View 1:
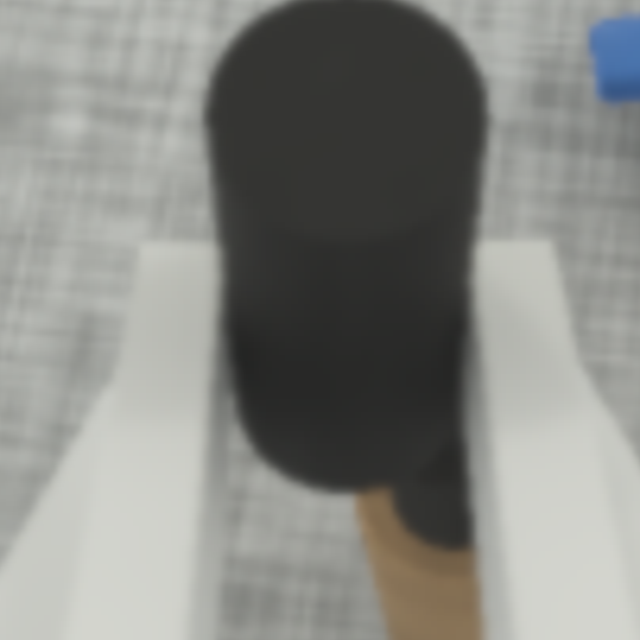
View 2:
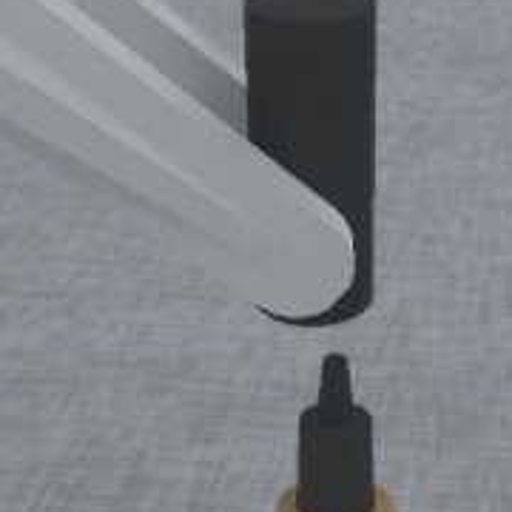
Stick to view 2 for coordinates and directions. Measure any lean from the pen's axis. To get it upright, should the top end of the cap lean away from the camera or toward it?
away
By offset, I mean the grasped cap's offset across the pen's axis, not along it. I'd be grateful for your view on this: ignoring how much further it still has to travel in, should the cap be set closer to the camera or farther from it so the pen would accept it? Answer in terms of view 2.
closer
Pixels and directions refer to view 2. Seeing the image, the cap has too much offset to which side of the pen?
The left
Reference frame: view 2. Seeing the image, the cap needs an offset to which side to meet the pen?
The right
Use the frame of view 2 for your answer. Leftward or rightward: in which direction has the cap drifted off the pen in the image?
Leftward
